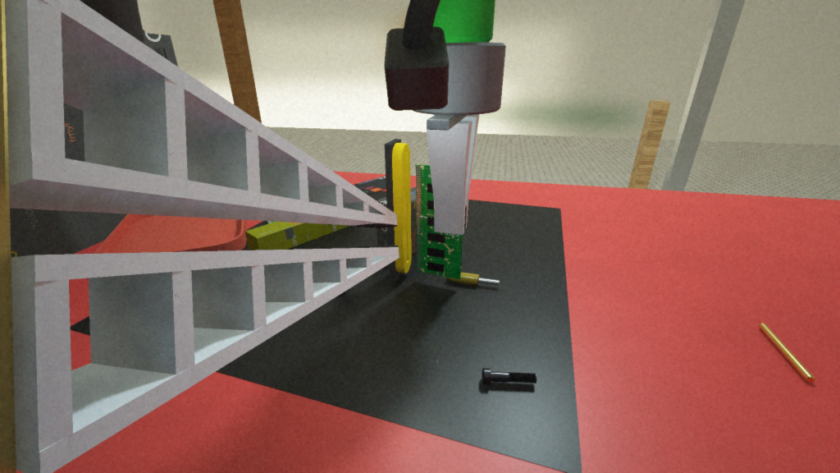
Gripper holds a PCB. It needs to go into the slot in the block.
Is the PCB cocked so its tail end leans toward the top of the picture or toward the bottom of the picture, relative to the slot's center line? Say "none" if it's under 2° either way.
none

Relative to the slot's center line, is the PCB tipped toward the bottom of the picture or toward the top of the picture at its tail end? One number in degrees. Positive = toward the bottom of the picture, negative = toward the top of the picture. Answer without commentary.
1

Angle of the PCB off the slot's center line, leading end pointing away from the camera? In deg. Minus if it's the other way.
4

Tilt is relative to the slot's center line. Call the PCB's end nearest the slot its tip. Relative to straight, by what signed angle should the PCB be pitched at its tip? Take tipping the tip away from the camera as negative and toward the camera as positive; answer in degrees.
+4°

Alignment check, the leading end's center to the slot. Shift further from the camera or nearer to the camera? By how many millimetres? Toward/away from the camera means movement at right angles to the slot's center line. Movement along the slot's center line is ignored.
Can't tell exactly from this view: probably between 9.0 mm nearer and 3.0 mm further. I'd look again from closer, or from another side.

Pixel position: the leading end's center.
(416, 221)

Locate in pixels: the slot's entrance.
(407, 210)

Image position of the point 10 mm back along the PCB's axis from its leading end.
(428, 222)

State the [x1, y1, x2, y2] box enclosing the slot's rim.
[405, 152, 408, 261]

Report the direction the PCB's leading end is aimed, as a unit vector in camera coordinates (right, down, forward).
[-0.93, -0.15, 0.33]

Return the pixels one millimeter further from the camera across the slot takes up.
0.4

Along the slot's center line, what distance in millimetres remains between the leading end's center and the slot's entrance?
9.3 mm

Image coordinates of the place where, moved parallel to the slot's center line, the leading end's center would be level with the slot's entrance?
(406, 220)

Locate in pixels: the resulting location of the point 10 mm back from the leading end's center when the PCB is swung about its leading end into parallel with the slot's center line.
(428, 222)
